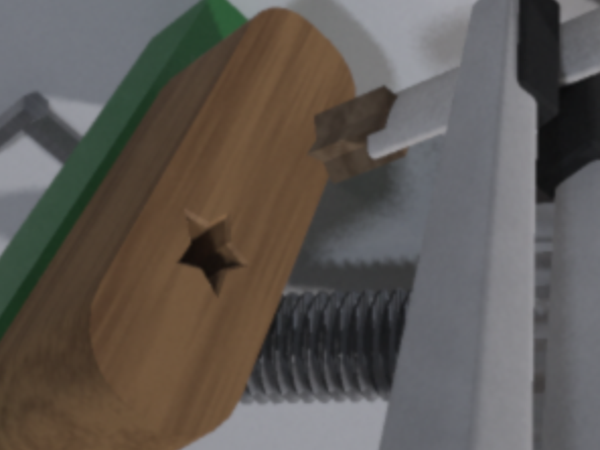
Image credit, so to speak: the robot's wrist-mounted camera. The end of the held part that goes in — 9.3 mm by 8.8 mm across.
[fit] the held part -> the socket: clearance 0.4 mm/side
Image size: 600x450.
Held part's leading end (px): (329, 147)
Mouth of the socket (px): (211, 248)
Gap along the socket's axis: 20.7 mm
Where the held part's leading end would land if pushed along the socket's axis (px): (230, 213)
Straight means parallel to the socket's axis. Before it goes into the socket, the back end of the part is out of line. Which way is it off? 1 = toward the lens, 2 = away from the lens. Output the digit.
1
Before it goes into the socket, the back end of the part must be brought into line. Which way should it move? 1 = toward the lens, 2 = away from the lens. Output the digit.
2
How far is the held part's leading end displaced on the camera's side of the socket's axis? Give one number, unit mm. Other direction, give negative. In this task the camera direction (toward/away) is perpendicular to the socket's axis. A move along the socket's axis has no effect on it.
-6.0
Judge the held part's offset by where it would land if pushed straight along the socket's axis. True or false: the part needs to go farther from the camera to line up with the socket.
False
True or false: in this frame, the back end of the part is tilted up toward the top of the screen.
False
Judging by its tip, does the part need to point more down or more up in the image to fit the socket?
down
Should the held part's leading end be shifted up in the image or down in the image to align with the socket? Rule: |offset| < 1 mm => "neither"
Down
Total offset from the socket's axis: 6.5 mm
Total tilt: 9.5°
